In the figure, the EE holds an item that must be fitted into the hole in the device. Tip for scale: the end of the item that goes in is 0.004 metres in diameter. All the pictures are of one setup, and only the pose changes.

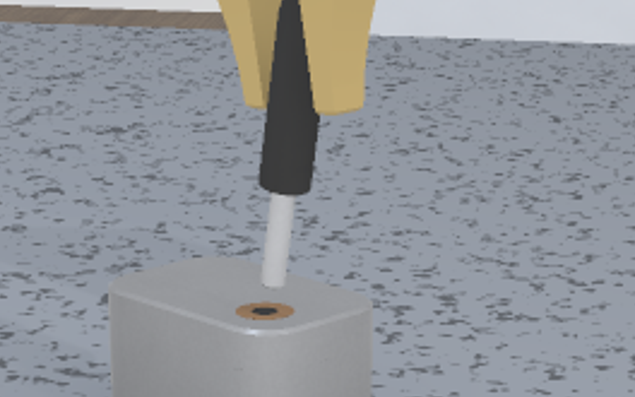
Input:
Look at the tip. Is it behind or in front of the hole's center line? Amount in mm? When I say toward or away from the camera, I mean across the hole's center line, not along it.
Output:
in front, 2.4 mm
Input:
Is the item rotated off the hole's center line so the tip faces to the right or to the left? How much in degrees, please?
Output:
left, 7 deg

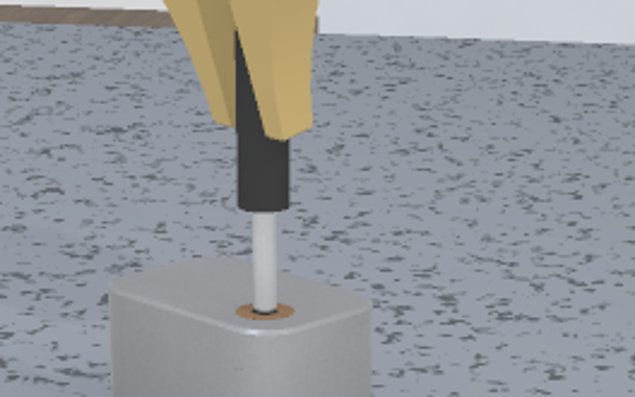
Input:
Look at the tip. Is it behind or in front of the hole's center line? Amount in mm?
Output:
behind, 0.2 mm
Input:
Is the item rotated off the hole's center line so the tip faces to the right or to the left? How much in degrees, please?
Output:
0 deg

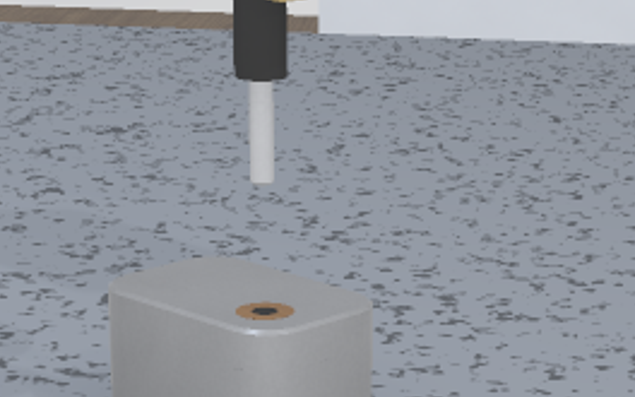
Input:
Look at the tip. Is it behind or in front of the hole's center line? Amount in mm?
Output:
behind, 0.2 mm
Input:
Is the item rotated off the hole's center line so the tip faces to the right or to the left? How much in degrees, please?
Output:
0 deg

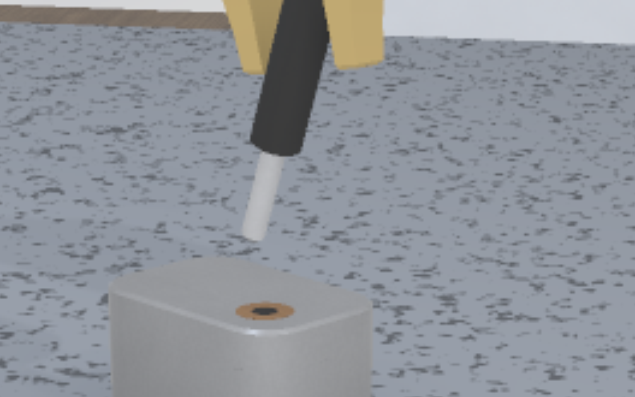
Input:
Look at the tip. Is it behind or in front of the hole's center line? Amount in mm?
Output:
behind, 1.9 mm
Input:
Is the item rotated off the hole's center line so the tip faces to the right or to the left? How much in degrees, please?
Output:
left, 13 deg

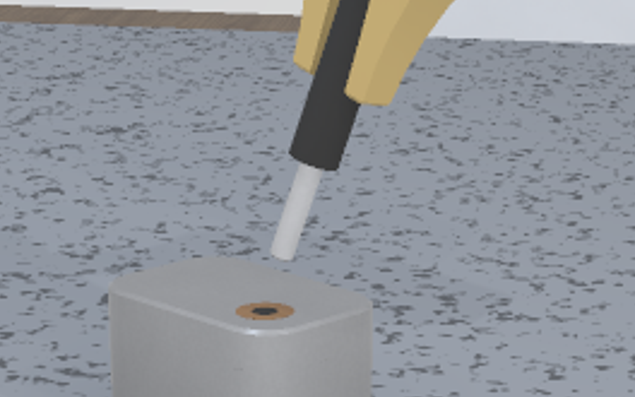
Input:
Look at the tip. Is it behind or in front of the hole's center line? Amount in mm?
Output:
behind, 2.6 mm
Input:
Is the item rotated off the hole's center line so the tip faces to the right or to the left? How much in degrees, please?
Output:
left, 18 deg

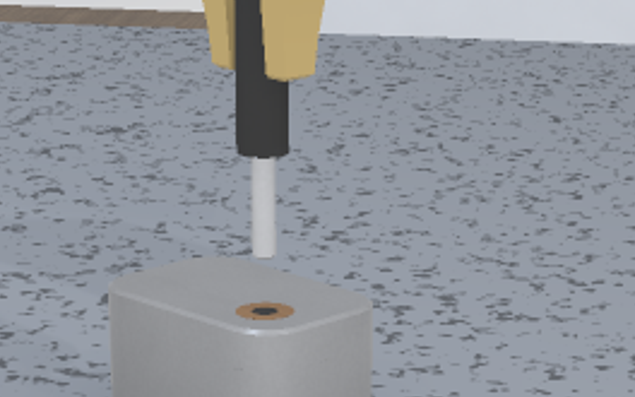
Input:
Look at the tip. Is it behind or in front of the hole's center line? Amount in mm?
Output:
0.0 mm
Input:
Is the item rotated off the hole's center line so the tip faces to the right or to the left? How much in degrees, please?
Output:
0 deg

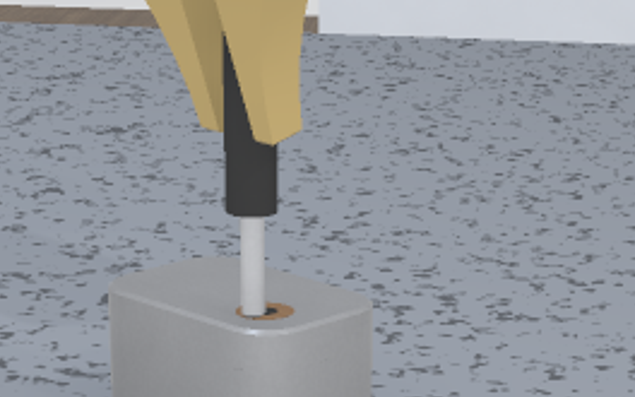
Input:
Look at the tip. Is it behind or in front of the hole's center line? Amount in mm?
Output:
in front, 2.9 mm
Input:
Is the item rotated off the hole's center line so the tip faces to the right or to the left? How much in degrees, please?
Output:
0 deg

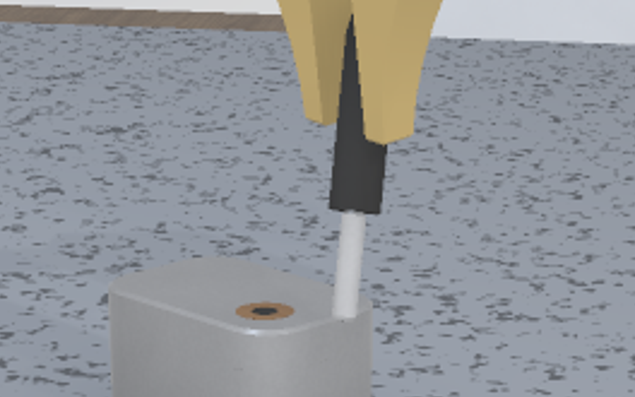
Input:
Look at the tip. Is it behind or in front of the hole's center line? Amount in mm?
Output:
in front, 11.0 mm
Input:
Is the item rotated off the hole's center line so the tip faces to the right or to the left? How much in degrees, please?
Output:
left, 6 deg
